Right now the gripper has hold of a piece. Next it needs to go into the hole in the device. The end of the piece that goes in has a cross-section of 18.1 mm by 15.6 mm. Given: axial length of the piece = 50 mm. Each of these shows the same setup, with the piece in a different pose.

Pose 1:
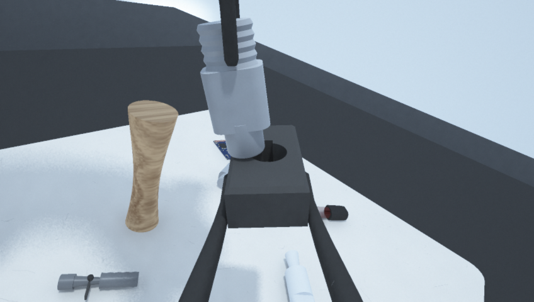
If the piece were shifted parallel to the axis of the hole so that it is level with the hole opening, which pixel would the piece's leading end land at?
[246, 152]
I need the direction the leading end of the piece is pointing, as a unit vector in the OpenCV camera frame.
[0.12, 0.87, 0.48]

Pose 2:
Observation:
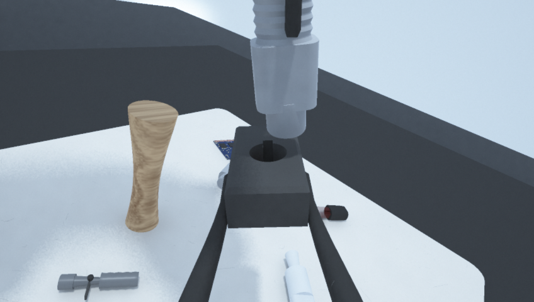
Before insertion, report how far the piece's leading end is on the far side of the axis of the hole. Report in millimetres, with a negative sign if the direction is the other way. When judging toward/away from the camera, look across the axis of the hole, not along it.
0
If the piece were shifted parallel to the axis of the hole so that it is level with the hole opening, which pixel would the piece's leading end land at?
[285, 151]
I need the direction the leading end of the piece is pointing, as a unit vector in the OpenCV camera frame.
[0.06, 0.82, 0.57]

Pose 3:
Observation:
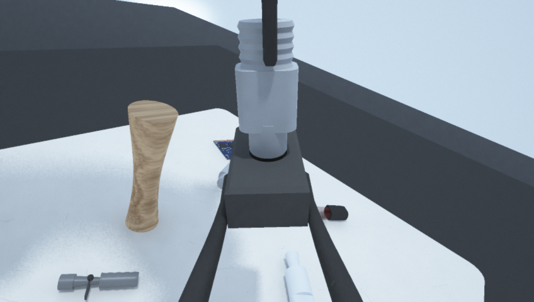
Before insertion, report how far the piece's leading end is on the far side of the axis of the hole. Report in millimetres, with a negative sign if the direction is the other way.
0
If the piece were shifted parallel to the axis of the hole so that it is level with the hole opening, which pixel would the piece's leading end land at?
[268, 152]
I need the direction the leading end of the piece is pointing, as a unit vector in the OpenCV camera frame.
[0.02, 0.87, 0.50]

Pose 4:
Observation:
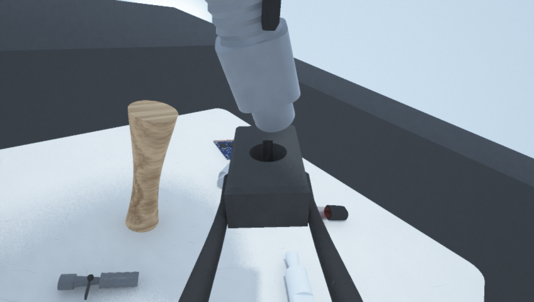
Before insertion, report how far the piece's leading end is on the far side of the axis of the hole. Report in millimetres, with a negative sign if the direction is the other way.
-3
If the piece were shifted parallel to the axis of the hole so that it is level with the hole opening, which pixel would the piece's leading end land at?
[275, 155]
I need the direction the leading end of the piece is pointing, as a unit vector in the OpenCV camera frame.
[0.23, 0.66, 0.71]

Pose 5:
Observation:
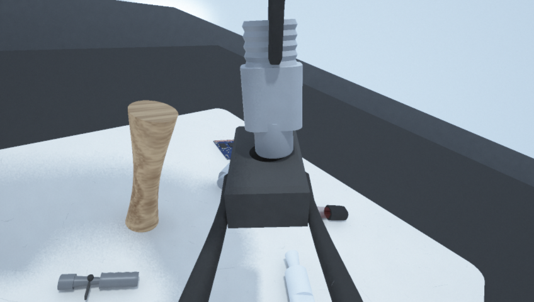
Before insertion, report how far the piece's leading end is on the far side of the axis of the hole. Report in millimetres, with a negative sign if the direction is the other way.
-1
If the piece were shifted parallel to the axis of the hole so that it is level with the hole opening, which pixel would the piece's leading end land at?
[274, 153]
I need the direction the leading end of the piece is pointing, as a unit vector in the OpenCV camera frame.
[0.04, 0.91, 0.40]

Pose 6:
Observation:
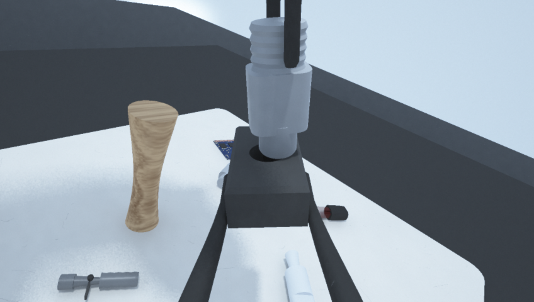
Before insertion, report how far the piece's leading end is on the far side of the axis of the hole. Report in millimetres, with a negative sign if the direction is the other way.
0
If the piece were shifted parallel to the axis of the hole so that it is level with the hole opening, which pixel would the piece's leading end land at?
[277, 151]
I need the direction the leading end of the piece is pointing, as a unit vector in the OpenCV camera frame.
[0.01, 0.81, 0.58]

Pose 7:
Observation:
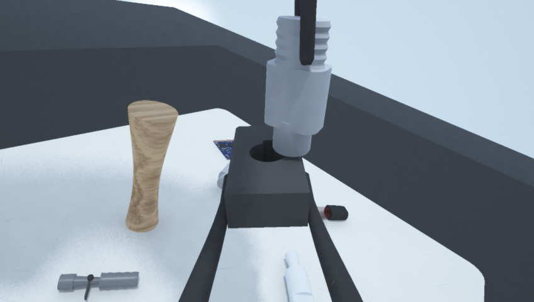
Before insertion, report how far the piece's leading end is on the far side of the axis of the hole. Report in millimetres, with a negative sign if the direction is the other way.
1
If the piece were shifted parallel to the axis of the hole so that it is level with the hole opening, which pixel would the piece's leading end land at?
[291, 151]
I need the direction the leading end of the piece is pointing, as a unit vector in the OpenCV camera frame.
[-0.04, 0.87, 0.50]

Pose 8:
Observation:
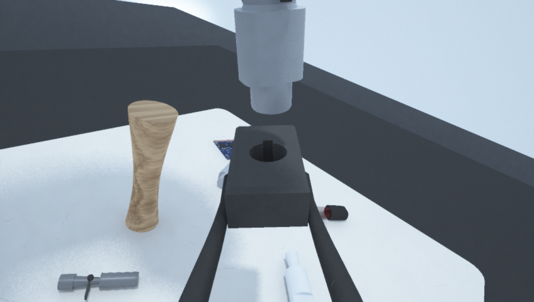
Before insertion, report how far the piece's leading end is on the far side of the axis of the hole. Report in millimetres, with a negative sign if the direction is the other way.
1
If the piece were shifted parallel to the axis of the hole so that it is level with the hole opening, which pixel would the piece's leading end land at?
[271, 150]
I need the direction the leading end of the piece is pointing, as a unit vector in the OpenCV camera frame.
[0.02, 0.84, 0.54]
